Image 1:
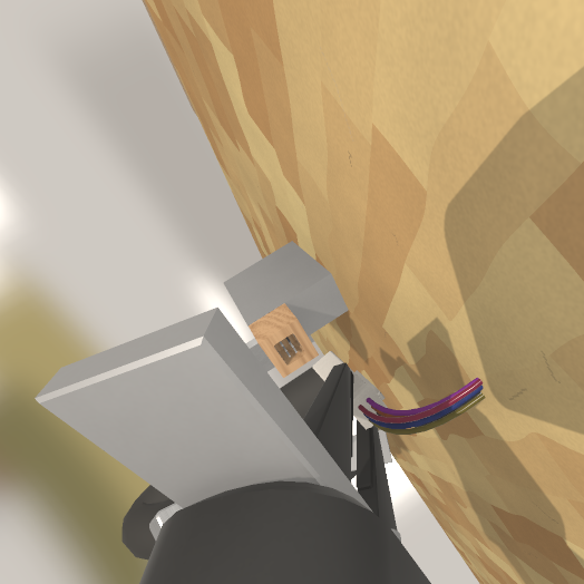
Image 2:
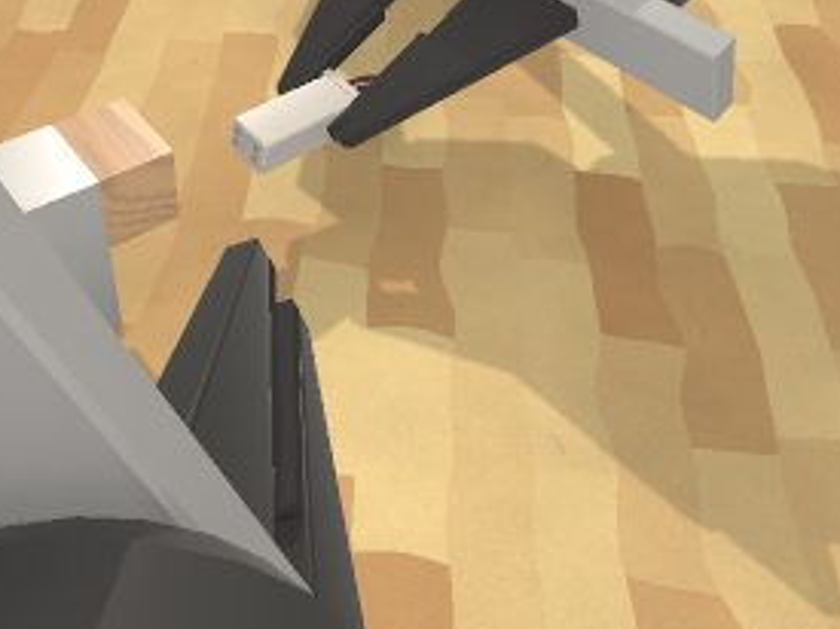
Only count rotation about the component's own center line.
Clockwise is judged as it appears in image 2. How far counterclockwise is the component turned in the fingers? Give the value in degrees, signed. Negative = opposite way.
-7

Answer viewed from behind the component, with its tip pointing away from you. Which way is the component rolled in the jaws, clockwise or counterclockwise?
counterclockwise
